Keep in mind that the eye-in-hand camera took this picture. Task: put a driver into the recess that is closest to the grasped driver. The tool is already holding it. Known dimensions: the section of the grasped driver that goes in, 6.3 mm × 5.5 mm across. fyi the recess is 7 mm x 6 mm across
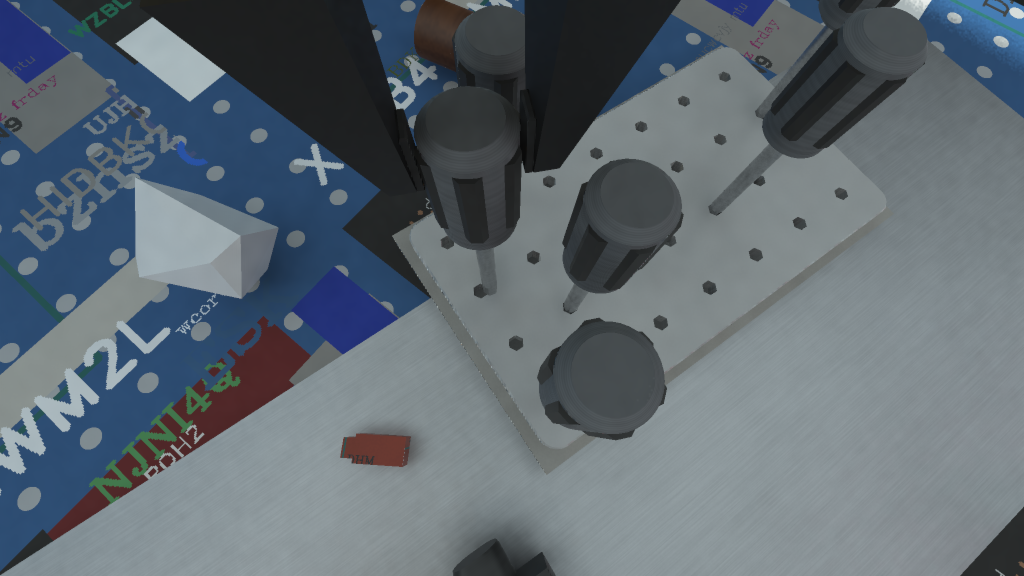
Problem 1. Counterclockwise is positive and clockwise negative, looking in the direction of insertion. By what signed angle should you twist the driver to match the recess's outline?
+11.1°
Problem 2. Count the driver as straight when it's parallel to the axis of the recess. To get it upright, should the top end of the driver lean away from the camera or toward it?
toward
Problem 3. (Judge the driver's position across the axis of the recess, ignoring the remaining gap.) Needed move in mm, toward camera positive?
-1.0 mm
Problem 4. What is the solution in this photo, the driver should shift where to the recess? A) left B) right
A
